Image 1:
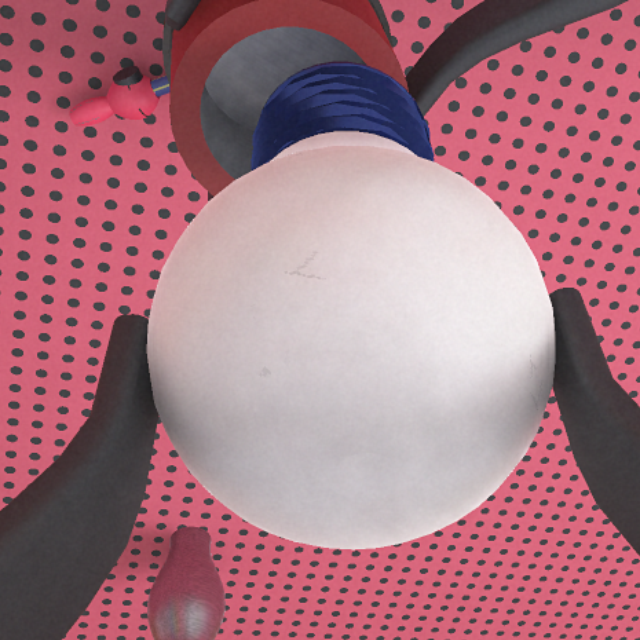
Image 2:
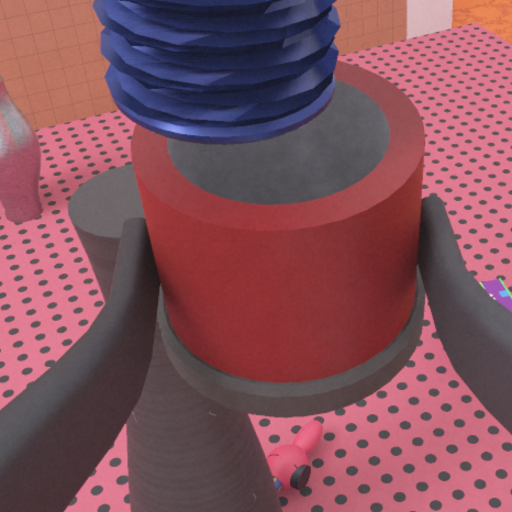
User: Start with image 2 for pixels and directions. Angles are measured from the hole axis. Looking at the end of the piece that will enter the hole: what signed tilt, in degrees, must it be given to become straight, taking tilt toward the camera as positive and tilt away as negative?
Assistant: -4.1°
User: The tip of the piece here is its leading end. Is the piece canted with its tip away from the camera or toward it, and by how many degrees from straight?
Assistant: Tip toward the camera, 4.1°
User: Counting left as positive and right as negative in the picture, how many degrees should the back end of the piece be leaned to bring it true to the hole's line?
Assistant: 3.3°
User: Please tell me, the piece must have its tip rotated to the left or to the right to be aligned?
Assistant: To the right.
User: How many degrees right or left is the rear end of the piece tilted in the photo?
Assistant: 3.3° right.
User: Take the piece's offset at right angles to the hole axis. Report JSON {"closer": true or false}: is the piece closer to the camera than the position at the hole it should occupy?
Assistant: {"closer": true}
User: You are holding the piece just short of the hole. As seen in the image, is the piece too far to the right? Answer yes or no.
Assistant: No
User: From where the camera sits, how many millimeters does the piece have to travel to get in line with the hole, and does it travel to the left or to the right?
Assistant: 6 mm, to the right
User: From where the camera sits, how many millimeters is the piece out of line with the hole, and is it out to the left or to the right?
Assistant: 6 mm, to the left
